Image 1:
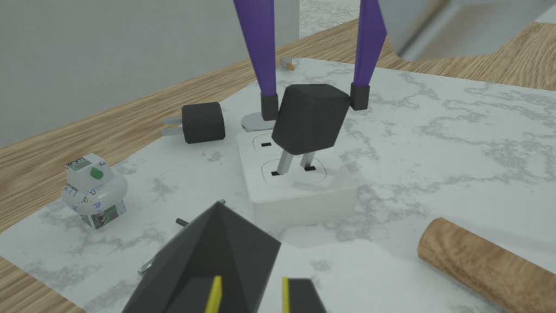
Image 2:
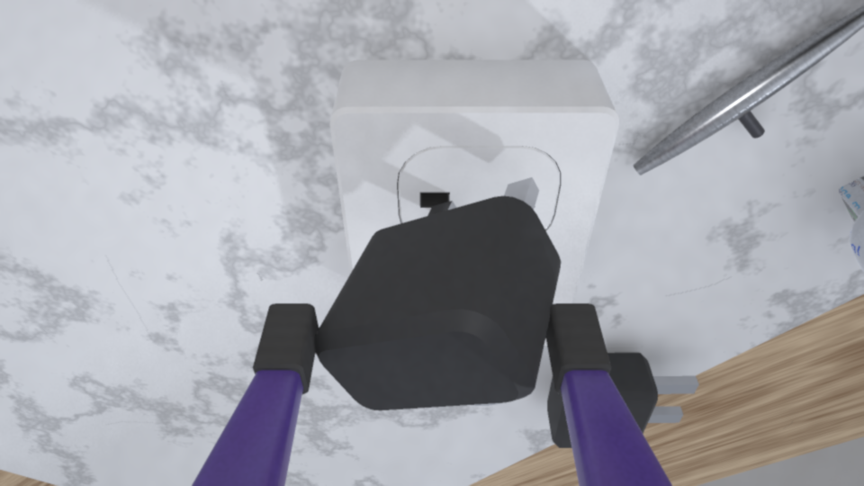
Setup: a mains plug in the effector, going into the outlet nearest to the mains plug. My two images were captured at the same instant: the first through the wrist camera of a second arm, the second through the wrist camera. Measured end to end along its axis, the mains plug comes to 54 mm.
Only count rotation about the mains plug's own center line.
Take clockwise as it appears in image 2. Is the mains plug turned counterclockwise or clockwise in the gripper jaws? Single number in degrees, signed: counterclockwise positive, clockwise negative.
31

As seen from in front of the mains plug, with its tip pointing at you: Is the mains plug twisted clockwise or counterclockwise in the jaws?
Clockwise

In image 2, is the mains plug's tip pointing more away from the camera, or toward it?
Away
